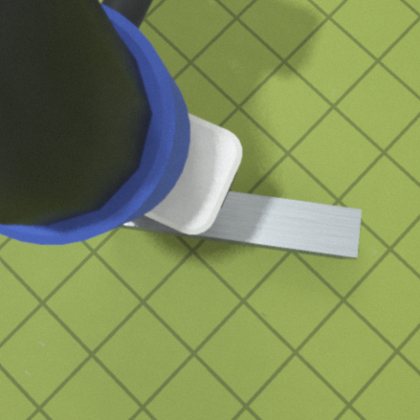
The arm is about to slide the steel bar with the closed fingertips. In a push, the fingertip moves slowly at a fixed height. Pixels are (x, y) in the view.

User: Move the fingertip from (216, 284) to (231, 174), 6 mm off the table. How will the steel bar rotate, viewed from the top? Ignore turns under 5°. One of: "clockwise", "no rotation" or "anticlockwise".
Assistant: clockwise
